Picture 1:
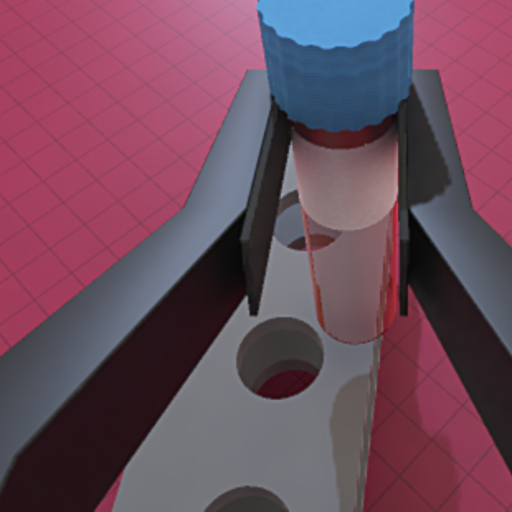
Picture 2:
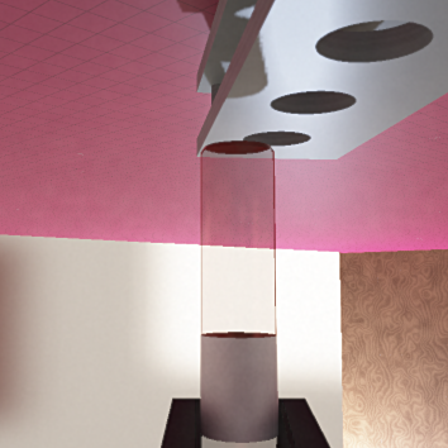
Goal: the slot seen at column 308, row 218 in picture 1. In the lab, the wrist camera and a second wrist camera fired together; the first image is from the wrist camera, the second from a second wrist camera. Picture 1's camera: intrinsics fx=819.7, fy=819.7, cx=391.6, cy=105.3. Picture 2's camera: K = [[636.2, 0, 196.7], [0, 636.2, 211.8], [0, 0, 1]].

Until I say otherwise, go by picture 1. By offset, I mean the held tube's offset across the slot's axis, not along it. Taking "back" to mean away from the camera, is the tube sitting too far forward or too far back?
too far forward
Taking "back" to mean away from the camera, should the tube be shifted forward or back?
back
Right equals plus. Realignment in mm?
-6.8 mm
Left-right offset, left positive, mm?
-6.8 mm
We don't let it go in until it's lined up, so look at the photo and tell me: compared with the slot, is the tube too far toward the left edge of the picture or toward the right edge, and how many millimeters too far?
Toward the right edge, 6.8 mm
